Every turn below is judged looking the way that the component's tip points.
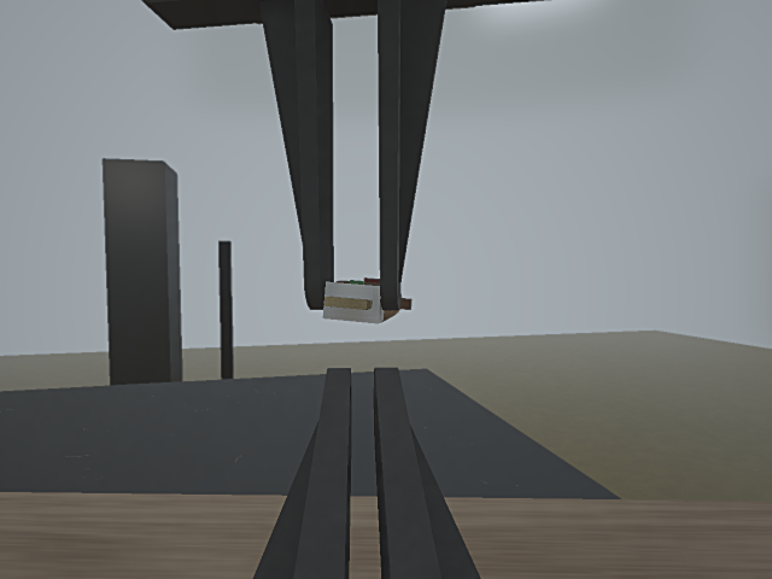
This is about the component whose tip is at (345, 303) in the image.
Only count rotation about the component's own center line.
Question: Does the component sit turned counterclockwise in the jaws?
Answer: yes
